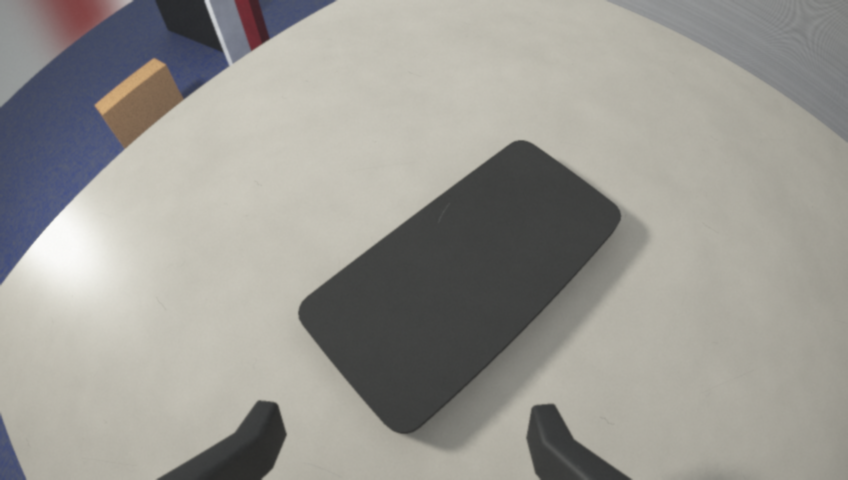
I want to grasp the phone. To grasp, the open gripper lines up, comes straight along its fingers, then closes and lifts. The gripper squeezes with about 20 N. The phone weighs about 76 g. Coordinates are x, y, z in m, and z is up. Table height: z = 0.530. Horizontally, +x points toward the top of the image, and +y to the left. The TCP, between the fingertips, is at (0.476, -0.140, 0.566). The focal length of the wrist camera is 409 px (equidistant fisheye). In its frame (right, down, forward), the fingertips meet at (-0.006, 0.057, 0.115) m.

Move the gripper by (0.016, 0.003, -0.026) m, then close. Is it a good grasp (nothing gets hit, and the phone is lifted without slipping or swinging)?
No.

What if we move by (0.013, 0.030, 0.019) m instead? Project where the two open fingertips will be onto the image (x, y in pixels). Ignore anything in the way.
(180, 360) and (429, 375)
